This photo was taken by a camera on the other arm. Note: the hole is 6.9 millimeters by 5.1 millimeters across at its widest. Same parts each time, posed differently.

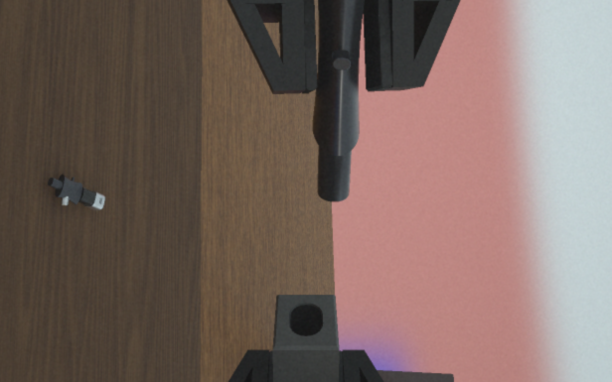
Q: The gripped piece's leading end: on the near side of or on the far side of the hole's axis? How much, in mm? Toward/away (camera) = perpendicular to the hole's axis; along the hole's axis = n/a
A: far side, 1.4 mm
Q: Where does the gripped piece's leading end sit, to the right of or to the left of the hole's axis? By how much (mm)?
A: right, 4.0 mm
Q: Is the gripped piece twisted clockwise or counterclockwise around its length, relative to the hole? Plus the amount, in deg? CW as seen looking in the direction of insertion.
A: clockwise, 1.7°
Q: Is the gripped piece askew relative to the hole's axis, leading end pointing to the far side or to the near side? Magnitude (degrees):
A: far side, 1.6°
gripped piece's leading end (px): (333,190)
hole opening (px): (305,318)
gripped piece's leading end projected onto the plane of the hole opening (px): (330,313)
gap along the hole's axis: 23.0 mm

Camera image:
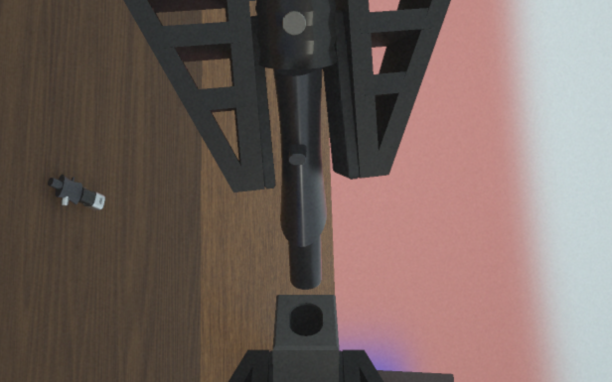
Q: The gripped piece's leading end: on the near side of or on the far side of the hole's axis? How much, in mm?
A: near side, 2.8 mm
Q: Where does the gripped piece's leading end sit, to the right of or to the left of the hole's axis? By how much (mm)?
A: 0.0 mm
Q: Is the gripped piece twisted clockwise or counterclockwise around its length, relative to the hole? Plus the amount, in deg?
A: clockwise, 1.8°
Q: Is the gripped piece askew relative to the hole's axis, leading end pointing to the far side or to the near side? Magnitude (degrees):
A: near side, 4.1°
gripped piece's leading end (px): (306,276)
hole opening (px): (305,318)
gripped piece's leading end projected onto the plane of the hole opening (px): (306,331)
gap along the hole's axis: 10.6 mm

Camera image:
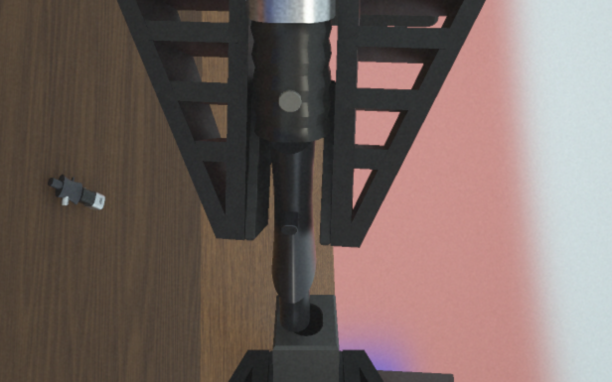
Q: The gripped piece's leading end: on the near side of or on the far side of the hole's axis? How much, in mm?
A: near side, 1.0 mm
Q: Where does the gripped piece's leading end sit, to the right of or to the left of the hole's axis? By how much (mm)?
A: left, 1.8 mm
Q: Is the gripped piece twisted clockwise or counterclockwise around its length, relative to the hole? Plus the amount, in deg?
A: clockwise, 1.7°
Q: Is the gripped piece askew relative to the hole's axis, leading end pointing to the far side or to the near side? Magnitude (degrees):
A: far side, 0.2°
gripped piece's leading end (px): (294,317)
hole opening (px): (305,318)
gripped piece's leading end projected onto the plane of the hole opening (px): (294,323)
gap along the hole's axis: 1.3 mm

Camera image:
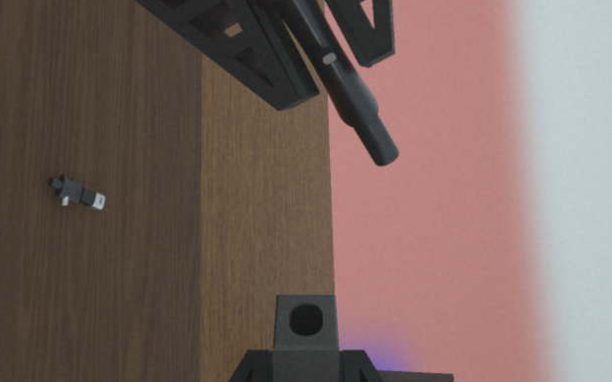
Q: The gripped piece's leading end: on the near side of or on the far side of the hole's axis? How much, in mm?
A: far side, 15.9 mm
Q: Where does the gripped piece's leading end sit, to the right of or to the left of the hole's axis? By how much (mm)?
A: right, 12.4 mm
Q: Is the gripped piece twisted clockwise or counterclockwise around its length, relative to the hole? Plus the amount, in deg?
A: counterclockwise, 7.6°
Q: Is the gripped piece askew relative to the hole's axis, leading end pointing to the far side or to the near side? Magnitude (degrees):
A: far side, 4.4°
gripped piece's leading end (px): (386,155)
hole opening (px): (305,318)
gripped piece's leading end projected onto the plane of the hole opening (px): (380,260)
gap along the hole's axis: 21.8 mm
